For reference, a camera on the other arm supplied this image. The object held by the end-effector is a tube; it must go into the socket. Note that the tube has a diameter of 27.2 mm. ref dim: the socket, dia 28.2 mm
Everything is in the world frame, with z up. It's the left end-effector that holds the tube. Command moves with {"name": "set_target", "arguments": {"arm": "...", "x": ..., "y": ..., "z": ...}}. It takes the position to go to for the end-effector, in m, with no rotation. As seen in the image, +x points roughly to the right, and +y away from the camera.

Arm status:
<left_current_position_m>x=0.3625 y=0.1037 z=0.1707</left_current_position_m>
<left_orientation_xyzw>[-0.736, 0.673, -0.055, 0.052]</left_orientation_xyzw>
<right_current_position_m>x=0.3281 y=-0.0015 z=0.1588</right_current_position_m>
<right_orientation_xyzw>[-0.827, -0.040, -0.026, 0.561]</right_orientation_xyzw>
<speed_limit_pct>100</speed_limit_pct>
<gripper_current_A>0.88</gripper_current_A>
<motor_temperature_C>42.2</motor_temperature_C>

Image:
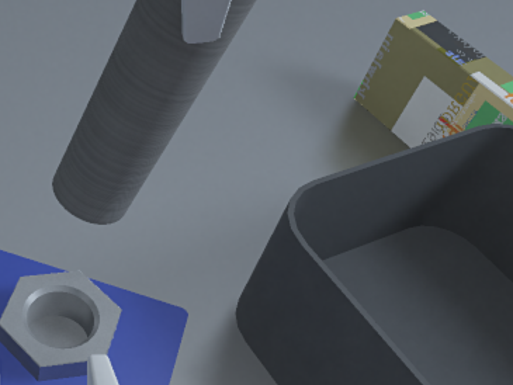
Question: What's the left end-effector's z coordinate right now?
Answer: 0.1707
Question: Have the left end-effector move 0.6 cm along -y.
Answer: {"name": "set_target", "arguments": {"arm": "left", "x": 0.3625, "y": 0.0977, "z": 0.1707}}
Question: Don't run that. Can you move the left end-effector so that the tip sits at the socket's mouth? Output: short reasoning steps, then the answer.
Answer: Now at x=0.3625 y=0.1037 z=0.1707
Move by x=-0.0031 y=-0.0036 z=-0.0670
x: 0.3625 - 0.0031 = 0.3594
y: 0.1037 - 0.0036 = 0.1001
z: 0.1707 - 0.0670 = 0.1037
Final answer: {"name": "set_target", "arguments": {"arm": "left", "x": 0.3594, "y": 0.1001, "z": 0.1037}}
